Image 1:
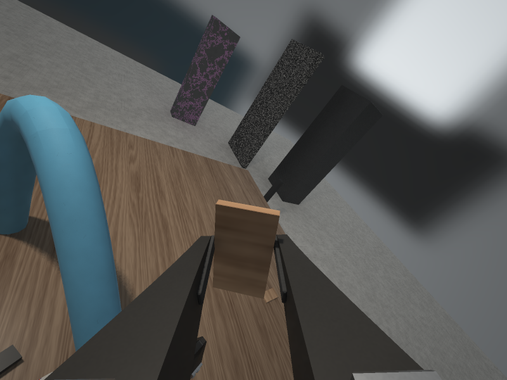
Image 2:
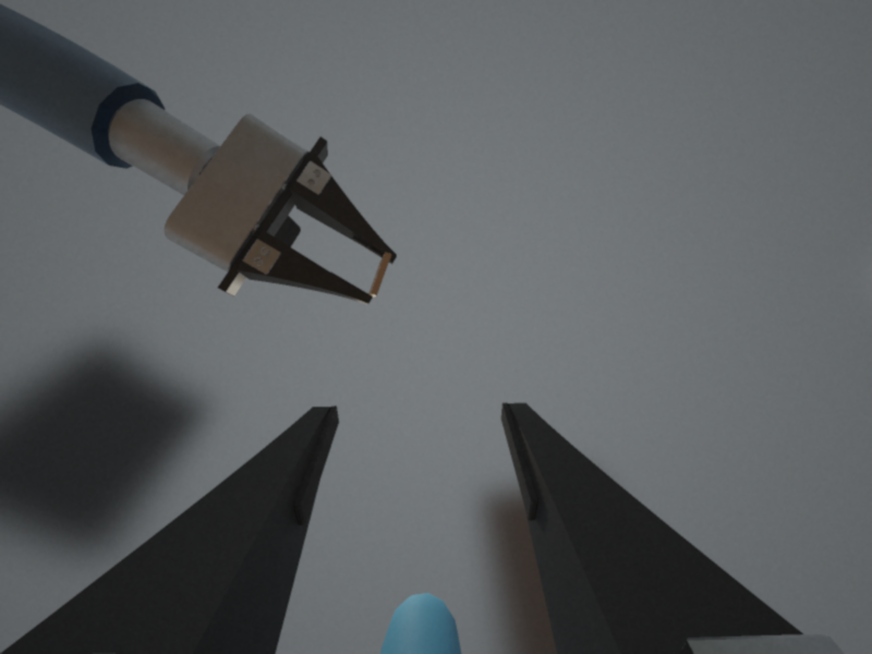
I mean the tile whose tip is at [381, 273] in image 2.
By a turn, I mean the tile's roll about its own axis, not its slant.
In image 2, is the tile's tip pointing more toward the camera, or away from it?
Toward
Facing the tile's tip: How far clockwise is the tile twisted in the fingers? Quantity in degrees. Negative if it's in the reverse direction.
-11.0
